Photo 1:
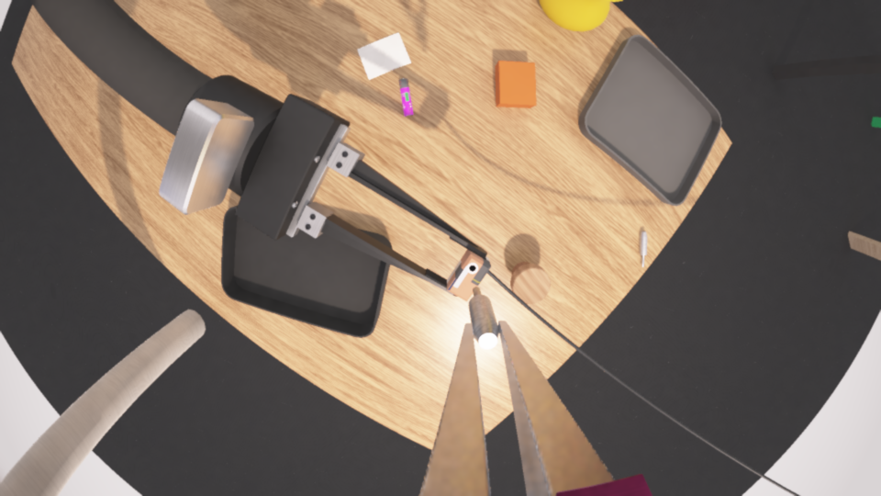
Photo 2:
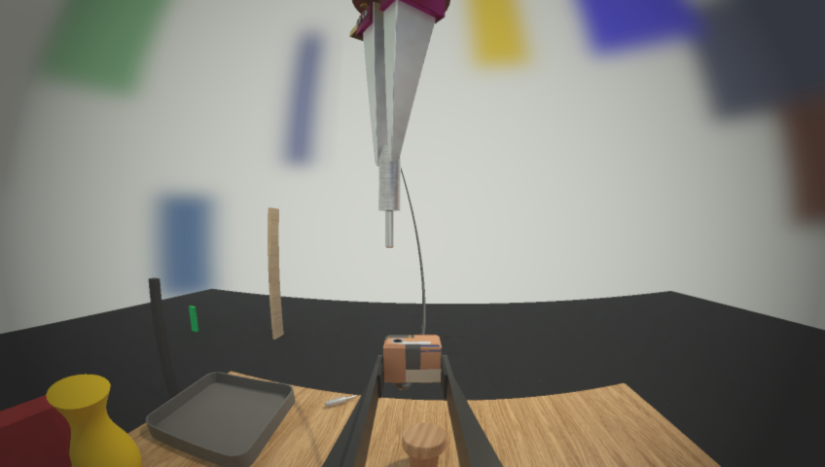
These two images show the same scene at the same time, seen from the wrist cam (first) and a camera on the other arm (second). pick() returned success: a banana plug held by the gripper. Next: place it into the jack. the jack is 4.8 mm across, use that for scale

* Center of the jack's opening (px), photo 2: x=397, y=340
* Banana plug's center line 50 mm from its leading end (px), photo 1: x=487, y=340
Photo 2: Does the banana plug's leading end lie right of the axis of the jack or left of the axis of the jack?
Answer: Left
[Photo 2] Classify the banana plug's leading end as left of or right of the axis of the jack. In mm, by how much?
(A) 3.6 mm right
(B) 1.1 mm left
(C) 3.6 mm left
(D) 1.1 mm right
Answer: C
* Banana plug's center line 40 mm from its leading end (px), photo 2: x=389, y=166
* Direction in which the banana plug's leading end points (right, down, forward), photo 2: [0.00, 1.00, 0.00]
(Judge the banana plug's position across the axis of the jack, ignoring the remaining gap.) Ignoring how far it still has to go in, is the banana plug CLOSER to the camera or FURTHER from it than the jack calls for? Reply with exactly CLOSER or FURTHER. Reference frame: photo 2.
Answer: CLOSER
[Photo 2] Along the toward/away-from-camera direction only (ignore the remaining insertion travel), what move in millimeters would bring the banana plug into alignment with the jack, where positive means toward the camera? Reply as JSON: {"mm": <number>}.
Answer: {"mm": -2.7}
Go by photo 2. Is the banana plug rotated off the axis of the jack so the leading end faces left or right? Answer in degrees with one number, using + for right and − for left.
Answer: 0
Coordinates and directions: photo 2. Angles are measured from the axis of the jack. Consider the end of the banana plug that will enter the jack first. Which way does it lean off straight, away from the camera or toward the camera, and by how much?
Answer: Toward the camera, 2°
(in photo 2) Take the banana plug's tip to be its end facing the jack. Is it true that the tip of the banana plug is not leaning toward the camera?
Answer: No
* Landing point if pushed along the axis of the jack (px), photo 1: x=471, y=261
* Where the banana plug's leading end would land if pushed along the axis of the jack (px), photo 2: x=390, y=342
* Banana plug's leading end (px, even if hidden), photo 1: x=476, y=289
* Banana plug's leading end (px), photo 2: x=389, y=247
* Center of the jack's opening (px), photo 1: x=472, y=268
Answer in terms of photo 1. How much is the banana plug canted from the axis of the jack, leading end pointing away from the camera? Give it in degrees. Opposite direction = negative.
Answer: -1
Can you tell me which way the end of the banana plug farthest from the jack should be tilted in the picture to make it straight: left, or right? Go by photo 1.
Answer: Left
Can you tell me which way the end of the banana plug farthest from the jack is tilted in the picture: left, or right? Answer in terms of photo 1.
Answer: Right
